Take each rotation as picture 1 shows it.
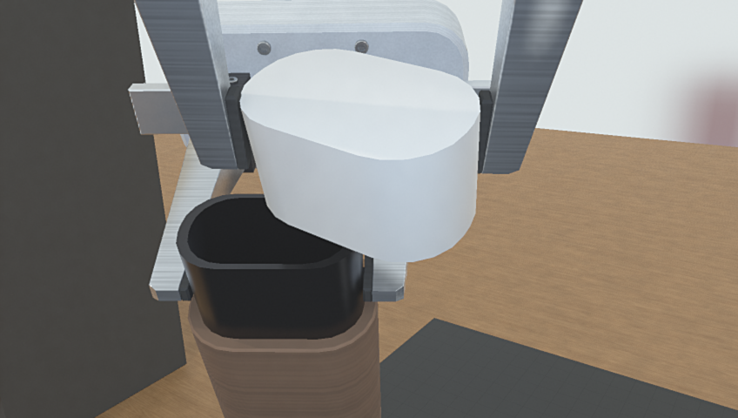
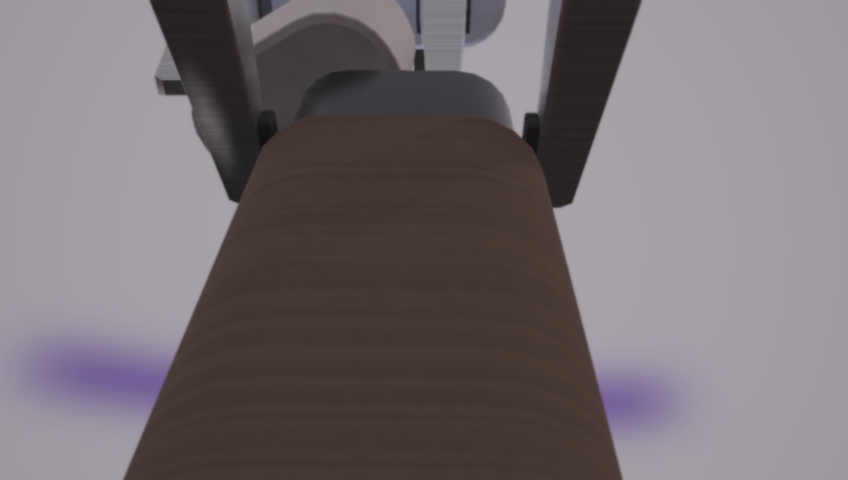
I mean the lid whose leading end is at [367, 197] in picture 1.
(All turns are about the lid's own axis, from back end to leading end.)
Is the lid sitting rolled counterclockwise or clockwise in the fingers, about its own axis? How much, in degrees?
Clockwise, 30.1°

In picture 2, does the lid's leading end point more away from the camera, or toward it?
Toward
